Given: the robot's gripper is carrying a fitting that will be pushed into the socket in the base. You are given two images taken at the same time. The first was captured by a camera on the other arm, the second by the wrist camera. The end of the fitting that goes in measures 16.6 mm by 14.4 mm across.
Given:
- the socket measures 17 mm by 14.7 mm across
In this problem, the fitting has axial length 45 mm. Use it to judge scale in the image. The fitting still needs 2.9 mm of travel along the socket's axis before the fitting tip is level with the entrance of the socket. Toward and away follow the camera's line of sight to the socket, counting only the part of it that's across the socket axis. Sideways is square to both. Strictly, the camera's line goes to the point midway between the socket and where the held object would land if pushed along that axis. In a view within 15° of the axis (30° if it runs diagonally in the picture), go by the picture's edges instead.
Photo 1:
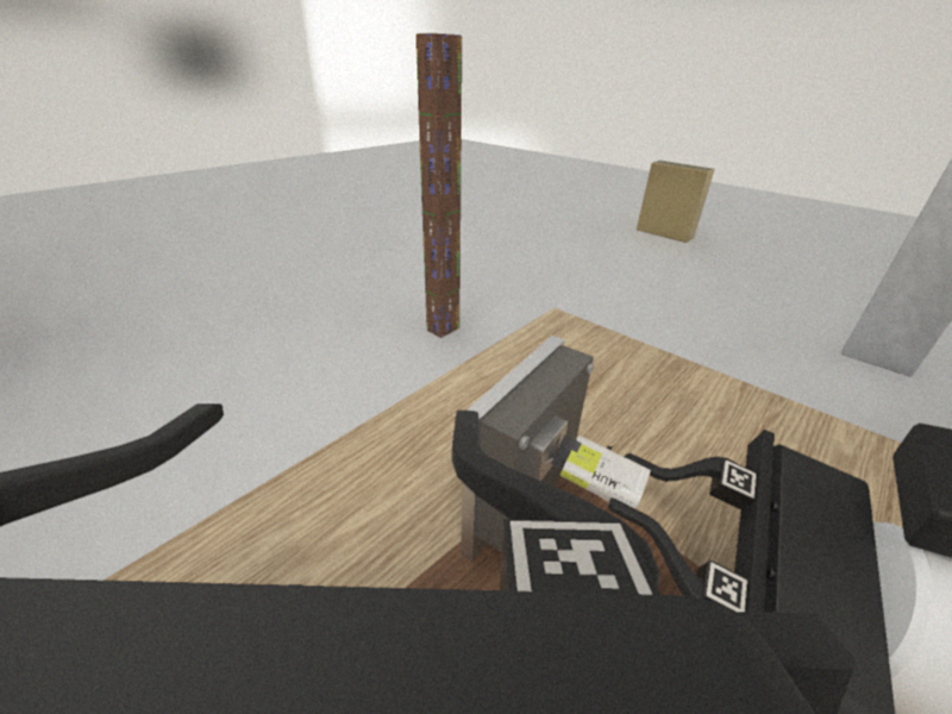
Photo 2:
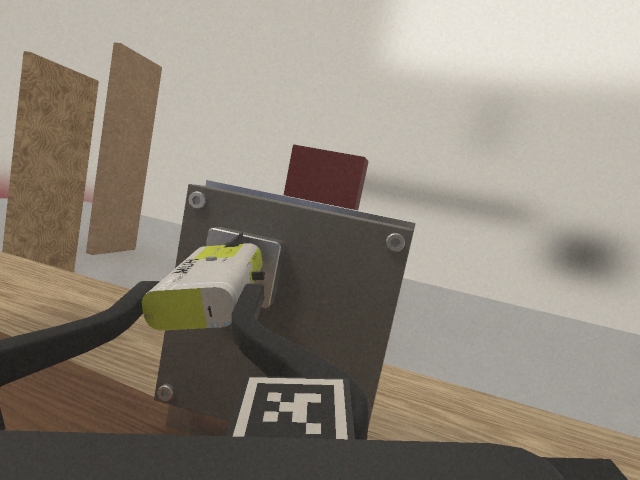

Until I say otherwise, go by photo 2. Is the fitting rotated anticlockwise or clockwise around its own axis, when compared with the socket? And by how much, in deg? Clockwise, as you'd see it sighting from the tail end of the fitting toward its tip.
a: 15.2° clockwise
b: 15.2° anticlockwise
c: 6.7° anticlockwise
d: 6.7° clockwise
b

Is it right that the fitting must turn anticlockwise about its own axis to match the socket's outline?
no

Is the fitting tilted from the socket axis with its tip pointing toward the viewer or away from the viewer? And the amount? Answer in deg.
away, 1.5°

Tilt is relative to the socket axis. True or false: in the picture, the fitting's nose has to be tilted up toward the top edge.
False
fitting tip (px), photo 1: x=558, y=449
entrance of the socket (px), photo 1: x=553, y=451
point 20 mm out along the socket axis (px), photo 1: x=588, y=469
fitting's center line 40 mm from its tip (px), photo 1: x=632, y=486
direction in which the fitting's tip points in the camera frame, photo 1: [-0.87, -0.41, 0.28]
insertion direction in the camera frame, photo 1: [-0.81, -0.34, 0.47]
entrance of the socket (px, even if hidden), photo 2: x=238, y=268
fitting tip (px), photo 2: x=233, y=254
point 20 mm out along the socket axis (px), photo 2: x=216, y=278
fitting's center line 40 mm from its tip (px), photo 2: x=194, y=301
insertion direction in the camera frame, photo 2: [0.14, -0.09, 0.99]
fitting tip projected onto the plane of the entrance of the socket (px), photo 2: x=236, y=253
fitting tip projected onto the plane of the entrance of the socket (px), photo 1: x=553, y=446

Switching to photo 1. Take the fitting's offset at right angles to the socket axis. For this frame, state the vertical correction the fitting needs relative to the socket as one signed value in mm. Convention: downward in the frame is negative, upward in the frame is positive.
-2 mm

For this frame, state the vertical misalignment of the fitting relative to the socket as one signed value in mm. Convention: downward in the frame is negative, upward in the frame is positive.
+2 mm

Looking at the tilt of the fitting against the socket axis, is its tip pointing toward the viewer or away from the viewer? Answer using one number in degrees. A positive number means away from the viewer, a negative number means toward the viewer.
-12.3
